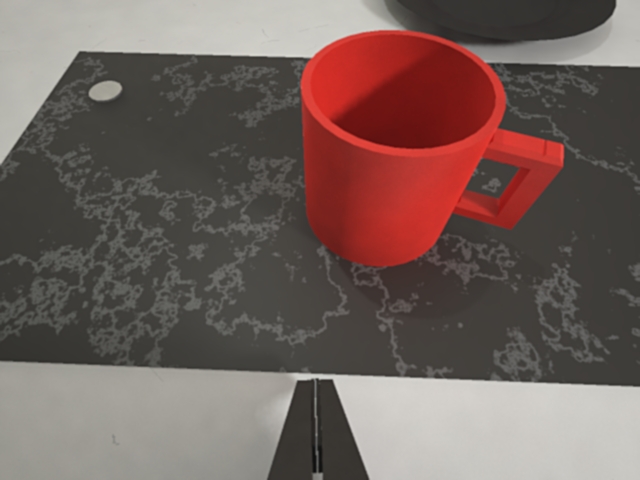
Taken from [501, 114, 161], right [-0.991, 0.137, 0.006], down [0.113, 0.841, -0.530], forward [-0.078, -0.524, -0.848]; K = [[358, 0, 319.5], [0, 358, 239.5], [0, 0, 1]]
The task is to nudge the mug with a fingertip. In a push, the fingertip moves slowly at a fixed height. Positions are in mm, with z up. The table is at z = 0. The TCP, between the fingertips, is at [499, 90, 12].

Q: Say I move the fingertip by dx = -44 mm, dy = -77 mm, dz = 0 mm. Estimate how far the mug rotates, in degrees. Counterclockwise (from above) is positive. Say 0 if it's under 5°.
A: 0
